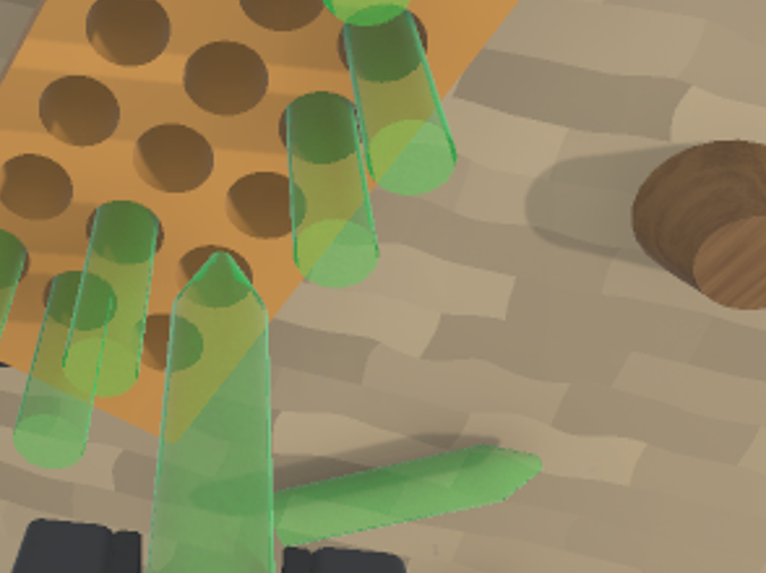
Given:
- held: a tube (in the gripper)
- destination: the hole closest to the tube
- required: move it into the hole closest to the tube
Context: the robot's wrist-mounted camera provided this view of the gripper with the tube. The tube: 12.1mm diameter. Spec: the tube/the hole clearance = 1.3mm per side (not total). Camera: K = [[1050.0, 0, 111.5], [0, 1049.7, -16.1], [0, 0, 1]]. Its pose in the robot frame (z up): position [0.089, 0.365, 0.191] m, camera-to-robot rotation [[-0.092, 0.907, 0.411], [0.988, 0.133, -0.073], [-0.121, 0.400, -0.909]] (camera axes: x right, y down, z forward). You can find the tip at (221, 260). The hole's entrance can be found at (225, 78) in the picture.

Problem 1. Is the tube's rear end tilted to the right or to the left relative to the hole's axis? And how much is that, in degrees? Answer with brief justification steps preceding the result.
Tip at (221, 260)
30 mm back along its center line: (215, 436)
If it were straight, that would be at (214, 435)
The difference has a component of 1.1 px to the right
At about 9.22 px/mm, that's 1.1 / 9.22 = 0.1 mm
Its rear end leans asin(0.1 / 30) = 0° that way
Answer: 0°

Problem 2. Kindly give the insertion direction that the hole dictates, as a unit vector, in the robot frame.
[0.00, 0.00, -1.00]

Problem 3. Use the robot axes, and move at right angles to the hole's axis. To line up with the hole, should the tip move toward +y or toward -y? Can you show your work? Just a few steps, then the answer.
Move to the right ≈ -0.6 mm, along [-0.10, 1.00, 0.00]
Move further from the camera ≈ -3.6 mm, along [1.00, 0.10, 0.00]
y: -0.6 × 1.0 + -3.6 × 0.1 = -1.0 mm
Answer: -y

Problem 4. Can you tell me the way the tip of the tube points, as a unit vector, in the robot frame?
[0.00, 0.00, -1.00]

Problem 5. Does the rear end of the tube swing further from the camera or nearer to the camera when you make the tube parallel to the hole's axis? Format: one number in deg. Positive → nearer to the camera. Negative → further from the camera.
0

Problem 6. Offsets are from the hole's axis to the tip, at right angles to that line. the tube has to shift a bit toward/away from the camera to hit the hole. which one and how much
toward, 3.6 mm

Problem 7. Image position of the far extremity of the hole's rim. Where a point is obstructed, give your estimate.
(223, 115)

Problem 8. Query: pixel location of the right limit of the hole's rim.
(268, 81)

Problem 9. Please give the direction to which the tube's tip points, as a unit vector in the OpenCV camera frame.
[0.12, -0.40, 0.91]

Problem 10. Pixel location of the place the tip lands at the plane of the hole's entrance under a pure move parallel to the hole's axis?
(228, 97)
